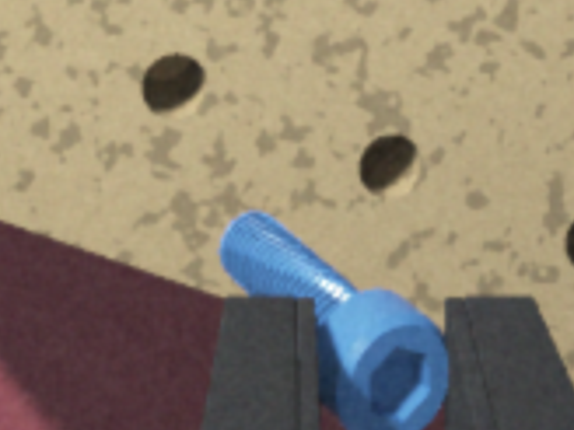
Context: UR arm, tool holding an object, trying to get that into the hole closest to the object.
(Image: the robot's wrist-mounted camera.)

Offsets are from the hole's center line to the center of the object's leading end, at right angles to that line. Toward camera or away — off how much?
2.4 mm away from the camera.

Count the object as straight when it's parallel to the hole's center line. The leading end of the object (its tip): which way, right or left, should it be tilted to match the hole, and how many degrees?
Right, 15°

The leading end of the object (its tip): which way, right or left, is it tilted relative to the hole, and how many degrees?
Left, 15°

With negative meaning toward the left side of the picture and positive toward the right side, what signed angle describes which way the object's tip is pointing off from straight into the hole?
-15°

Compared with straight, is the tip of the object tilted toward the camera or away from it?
The tip is tilted 6° toward the camera.

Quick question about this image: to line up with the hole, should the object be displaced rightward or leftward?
It should be displaced leftward.

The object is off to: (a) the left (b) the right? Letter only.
b
